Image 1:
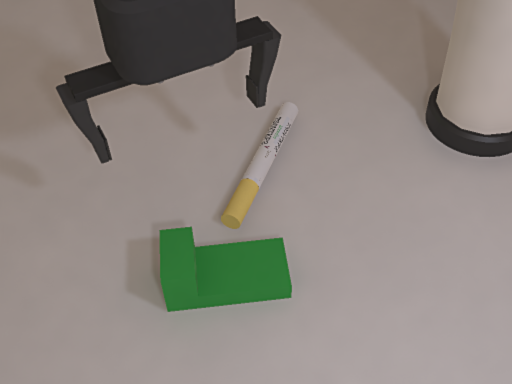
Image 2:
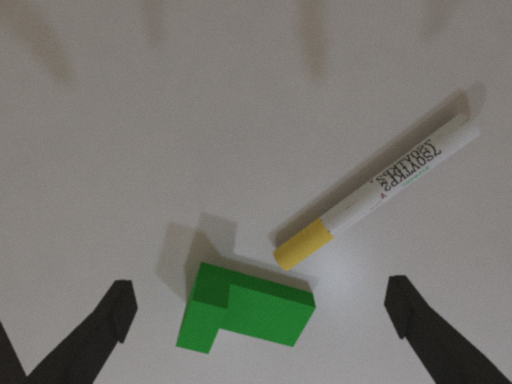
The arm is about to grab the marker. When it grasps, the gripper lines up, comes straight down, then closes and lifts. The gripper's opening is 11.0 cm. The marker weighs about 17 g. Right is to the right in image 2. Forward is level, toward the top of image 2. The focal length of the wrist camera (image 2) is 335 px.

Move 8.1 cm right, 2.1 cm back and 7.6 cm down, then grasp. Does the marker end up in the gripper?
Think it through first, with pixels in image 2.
Open fingertips: [296, 237] and [461, 234]
Their height above the table: 0.5 cm
Way in: a finger hits the marker at [296, 257].
Answer: No
